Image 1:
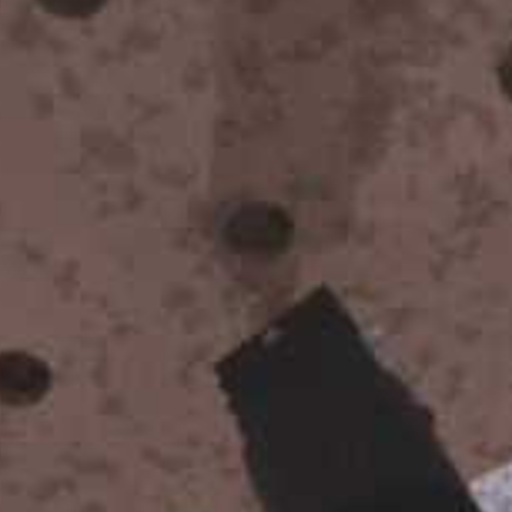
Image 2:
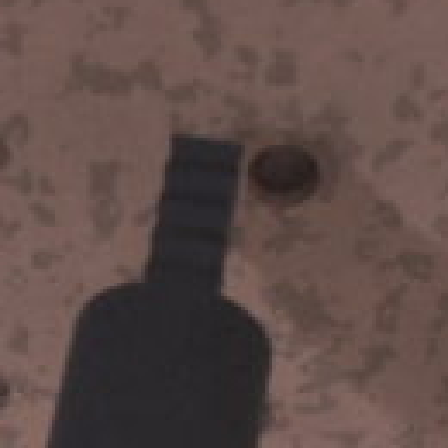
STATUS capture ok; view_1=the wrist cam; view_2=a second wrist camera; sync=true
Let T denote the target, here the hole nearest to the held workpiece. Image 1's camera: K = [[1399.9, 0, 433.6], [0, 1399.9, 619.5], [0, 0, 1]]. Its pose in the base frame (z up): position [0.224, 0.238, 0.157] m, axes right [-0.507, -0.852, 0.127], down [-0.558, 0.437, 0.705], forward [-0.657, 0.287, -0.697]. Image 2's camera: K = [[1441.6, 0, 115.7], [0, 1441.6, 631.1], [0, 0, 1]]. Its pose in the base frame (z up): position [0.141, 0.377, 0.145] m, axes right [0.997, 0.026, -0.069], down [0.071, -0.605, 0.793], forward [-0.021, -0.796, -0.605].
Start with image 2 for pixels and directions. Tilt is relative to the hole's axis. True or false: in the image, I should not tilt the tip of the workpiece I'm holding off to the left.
False
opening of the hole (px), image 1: [261, 233]
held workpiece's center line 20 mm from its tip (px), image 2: [180, 307]
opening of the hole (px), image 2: [281, 178]
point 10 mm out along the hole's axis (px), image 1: [264, 279]
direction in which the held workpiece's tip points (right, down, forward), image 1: [-0.34, -0.66, 0.67]
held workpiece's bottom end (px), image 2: [208, 158]
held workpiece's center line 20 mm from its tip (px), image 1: [319, 414]
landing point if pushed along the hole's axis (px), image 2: [210, 136]
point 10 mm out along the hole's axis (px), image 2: [281, 235]
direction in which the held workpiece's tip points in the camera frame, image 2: [0.17, -0.89, 0.43]
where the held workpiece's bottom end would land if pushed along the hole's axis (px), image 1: [270, 303]

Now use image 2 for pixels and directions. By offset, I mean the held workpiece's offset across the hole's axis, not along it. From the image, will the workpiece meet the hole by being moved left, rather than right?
No
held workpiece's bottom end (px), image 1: [271, 321]

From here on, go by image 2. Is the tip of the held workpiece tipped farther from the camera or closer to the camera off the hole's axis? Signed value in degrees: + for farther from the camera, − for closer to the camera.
-11

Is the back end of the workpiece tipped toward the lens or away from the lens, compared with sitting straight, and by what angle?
Away from the lens, 11°

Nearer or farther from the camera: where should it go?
farther

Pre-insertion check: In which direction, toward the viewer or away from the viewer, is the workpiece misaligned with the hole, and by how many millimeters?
Toward the viewer, 5 mm

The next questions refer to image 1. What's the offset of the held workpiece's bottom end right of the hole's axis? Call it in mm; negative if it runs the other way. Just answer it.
0
